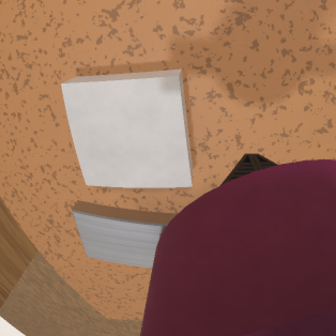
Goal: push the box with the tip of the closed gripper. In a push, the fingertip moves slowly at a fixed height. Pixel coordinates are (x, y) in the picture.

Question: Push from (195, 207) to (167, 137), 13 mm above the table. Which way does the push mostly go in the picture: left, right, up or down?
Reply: up

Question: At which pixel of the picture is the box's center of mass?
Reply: (129, 132)

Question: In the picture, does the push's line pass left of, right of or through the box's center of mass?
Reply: Right of it

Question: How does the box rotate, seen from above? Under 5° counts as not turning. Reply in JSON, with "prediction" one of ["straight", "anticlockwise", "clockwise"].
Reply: {"prediction": "anticlockwise"}
